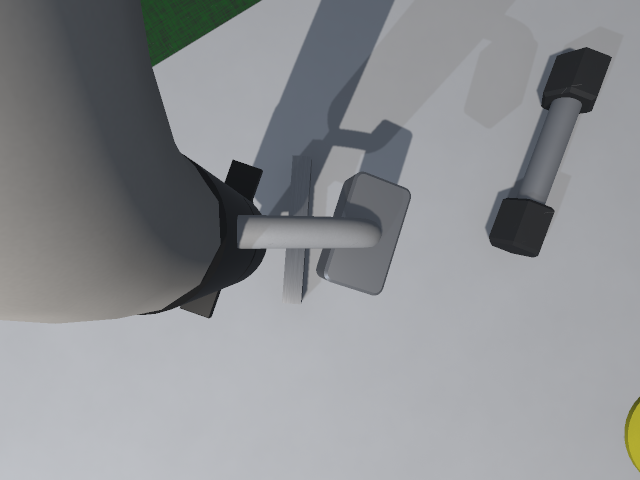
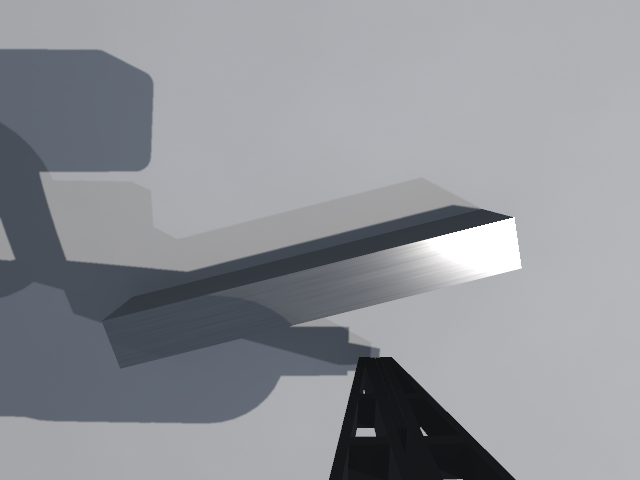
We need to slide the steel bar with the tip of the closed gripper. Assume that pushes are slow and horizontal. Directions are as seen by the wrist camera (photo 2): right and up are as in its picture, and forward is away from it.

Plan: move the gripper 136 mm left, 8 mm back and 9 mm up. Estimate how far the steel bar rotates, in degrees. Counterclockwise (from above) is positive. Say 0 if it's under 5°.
0

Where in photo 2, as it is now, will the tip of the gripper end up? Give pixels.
(0, 351)
